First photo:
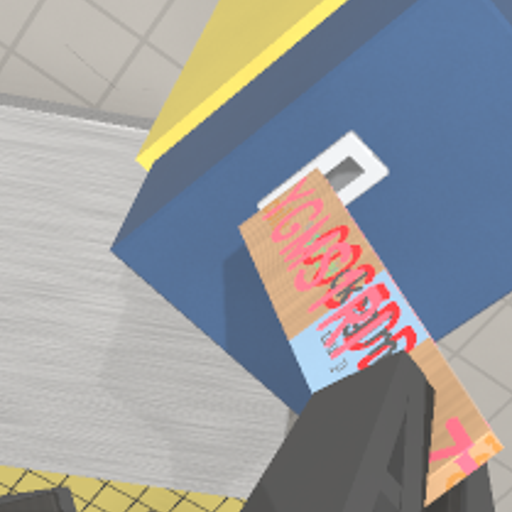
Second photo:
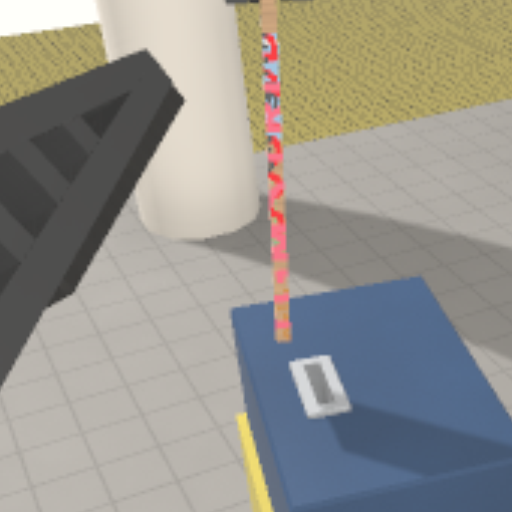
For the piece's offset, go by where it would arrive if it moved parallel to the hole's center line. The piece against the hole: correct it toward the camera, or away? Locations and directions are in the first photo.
away

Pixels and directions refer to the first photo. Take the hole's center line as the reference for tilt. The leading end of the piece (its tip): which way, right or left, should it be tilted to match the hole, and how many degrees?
Right, 16.5°

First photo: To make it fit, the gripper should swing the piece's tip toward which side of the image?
Right

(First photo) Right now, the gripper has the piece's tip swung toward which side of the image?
Left

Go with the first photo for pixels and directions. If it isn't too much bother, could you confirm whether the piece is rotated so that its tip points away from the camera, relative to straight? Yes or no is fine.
Yes

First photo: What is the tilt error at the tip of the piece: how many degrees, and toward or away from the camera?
13.1° away from the camera

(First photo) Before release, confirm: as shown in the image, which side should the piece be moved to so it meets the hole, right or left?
Right

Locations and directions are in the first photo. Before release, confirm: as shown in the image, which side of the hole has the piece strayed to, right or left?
Left

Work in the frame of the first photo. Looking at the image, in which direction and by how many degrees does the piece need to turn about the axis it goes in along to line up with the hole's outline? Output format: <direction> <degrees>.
counterclockwise 7.7

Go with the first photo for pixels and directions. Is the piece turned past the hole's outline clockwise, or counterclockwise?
clockwise

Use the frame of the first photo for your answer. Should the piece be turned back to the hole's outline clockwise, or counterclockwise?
counterclockwise
